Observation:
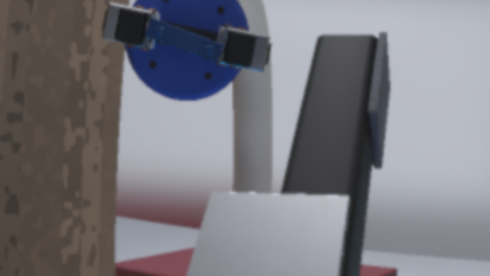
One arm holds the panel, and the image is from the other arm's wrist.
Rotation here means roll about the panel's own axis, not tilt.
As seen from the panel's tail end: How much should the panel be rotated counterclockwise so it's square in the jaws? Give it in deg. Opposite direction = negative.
-9

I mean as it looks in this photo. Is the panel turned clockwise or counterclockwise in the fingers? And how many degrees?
9° clockwise
